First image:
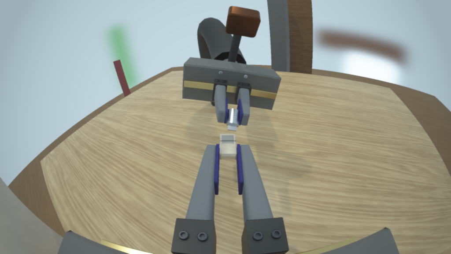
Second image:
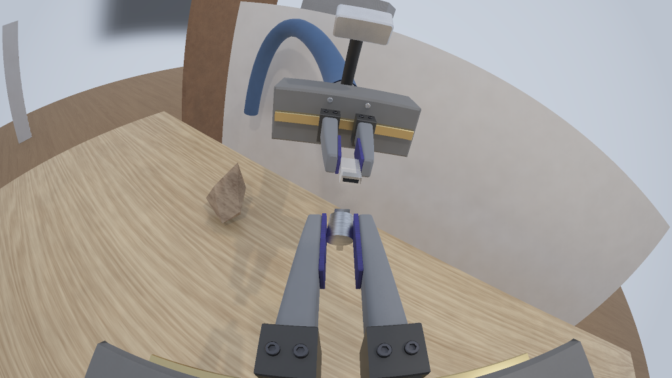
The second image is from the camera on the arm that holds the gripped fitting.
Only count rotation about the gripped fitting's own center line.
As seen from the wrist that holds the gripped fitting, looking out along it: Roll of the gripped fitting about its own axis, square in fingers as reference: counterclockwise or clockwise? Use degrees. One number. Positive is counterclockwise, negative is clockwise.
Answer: 0
